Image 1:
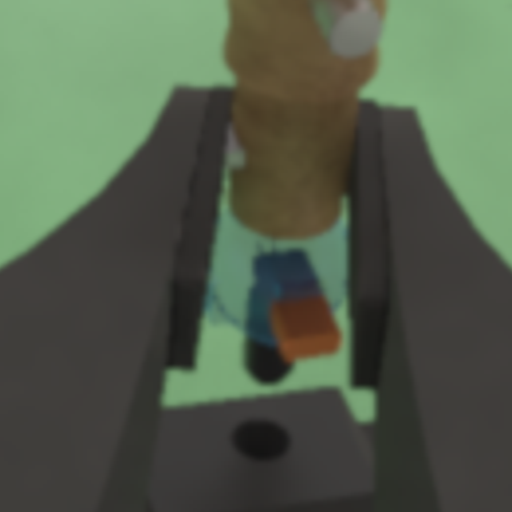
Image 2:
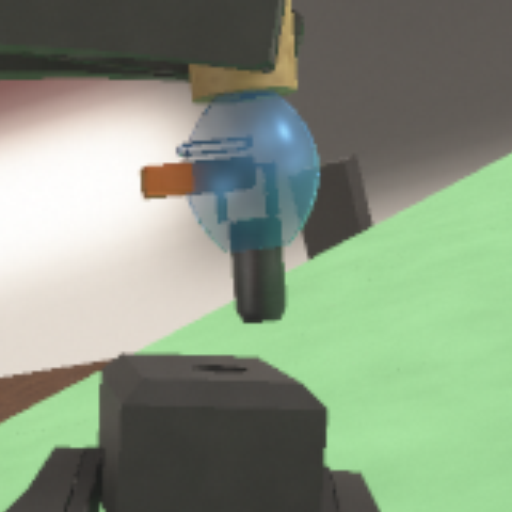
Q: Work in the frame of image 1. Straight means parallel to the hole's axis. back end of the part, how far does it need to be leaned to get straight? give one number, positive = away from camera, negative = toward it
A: +8.2°
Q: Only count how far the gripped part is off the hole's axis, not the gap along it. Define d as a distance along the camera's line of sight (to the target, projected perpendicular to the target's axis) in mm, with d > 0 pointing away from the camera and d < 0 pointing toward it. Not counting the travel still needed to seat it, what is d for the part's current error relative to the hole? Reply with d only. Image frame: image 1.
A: 4.3
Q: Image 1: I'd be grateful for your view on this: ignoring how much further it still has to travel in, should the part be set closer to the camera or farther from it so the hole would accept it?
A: closer
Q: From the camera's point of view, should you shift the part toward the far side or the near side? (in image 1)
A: The near side
